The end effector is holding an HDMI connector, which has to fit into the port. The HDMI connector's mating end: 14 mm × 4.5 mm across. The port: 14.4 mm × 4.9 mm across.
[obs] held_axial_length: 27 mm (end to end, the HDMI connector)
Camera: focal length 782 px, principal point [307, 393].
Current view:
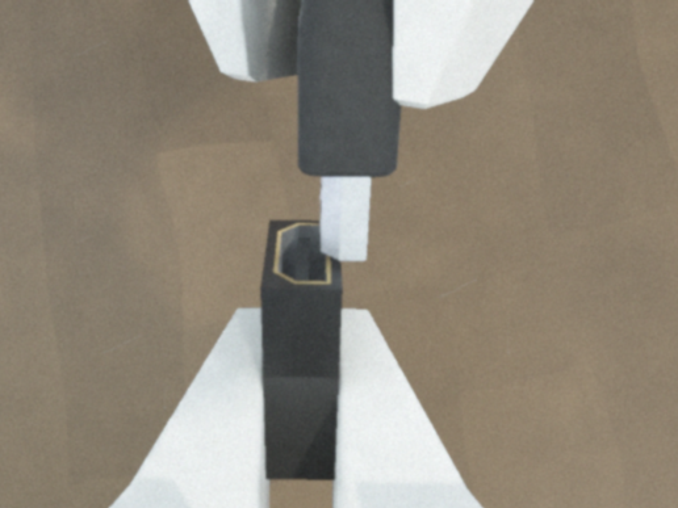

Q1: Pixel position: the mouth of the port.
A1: [302, 251]

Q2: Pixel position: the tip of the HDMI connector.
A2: [341, 236]

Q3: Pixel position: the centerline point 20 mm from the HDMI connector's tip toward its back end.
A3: [348, 34]

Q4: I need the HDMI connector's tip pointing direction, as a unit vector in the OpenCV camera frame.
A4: [-0.01, 0.84, 0.54]

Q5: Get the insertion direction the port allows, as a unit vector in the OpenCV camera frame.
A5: [-0.01, 0.83, 0.56]

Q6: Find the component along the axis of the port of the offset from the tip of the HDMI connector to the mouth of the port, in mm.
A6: 0.3 mm

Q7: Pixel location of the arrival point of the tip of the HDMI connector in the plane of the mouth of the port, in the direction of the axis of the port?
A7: [341, 238]

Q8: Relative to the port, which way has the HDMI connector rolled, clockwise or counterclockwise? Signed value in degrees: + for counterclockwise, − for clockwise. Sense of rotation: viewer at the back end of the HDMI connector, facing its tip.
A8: 1

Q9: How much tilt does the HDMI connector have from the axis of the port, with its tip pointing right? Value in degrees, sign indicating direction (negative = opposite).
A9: 0

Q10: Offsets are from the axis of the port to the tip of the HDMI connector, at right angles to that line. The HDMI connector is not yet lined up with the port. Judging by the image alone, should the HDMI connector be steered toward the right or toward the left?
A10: Toward the left

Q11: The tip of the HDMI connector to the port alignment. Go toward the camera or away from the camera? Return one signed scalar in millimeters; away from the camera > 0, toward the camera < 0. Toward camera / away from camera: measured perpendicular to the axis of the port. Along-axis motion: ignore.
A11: -3.5
